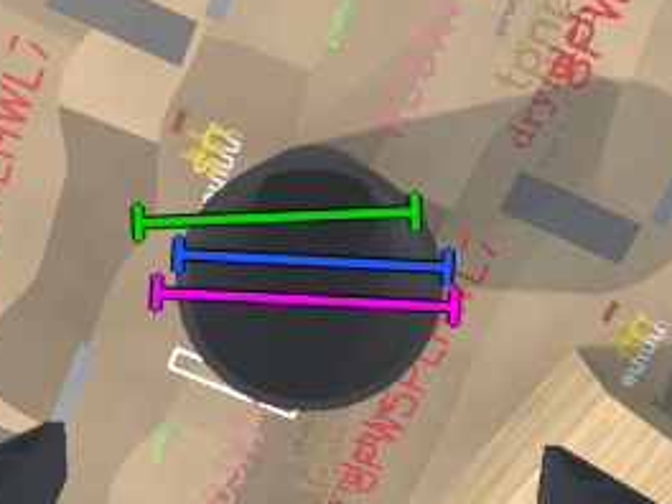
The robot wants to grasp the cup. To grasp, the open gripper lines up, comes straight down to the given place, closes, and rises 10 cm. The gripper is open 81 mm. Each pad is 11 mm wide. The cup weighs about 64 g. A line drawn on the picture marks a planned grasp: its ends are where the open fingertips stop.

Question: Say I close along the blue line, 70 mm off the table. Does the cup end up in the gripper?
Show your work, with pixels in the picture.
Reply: Open fingertips: (178, 254) and (447, 267)
Way in: clear.
The fingers overlap it by 26 mm from their tips.
Width at the pads: 72 mm
Once gripped, the pads press on it head-on.
Weight: about 64 g
Center of mass: (311, 245), 4 mm horizontally from the middle of where it's gripped
The pads can hold that.
Answer: Yes.
